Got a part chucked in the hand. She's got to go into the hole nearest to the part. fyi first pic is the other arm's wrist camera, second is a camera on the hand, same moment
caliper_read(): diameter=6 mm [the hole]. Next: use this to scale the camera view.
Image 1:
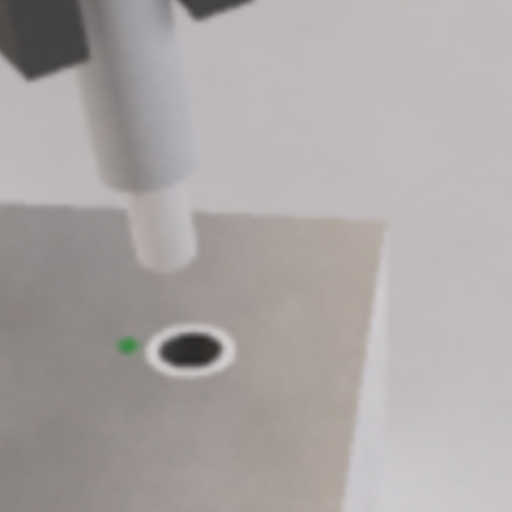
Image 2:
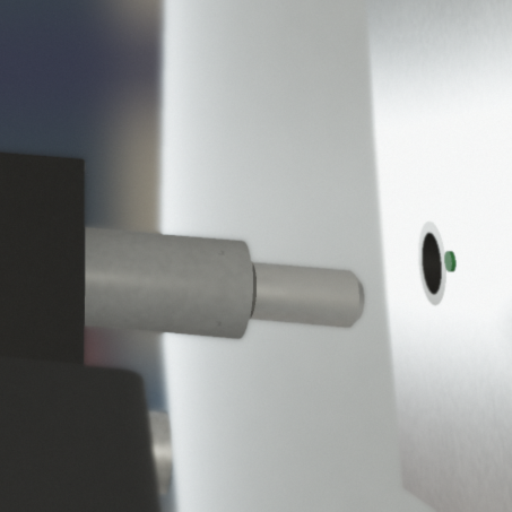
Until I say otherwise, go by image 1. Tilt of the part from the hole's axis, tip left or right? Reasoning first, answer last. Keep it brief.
Tip at [168, 259]
20 mm back along its center line: [131, 77]
If it were straight, that would be at [159, 67]
The difference has a component of 28.5 px left
At about 11.57 px/mm, that's 28.5 / 11.57 = 2.5 mm
Its rear end leans asin(2.5 / 20) = 7° that way, so its tip points right
Final answer: Right

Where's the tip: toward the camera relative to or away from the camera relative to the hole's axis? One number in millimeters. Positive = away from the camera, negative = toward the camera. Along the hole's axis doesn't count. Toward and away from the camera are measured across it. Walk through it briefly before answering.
Image 1: tip at [168, 259], hole at [190, 350]
Image 2: tip at [357, 299], hole at [431, 263]
Let g be the gap along the axis, d the offset away from image 1's camera, and s the offset to the right in image 1
s ≈ -1.6 mm
In image 1 it looks 8.4 mm out along the axis: 0.81 g + 0.58 d = 8.4
In image 2 it looks 3.4 mm across the axis (down is positive): 0.98 d + 0.21 s = 3.4
Solving: g = 7.6 mm, d = 3.8 mm
Final answer: 3.8

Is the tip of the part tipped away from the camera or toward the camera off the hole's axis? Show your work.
If it were straight, the part would be seen about 57° from end-on
It's seen about 53° from end-on
Its rear end leans 57 - 53 = 4° toward the camera, so its tip points away from the camera
Final answer: Away
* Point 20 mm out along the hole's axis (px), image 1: [182, 164]
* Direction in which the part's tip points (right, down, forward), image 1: [0.11, 0.81, 0.58]
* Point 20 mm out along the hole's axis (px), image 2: [219, 263]
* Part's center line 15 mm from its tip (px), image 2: [198, 285]
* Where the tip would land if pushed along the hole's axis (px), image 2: [442, 300]
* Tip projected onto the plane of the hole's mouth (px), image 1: [172, 327]

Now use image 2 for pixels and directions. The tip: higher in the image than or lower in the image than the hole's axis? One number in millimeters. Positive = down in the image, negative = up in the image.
3.5

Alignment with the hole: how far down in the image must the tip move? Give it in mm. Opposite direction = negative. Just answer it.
-3.5
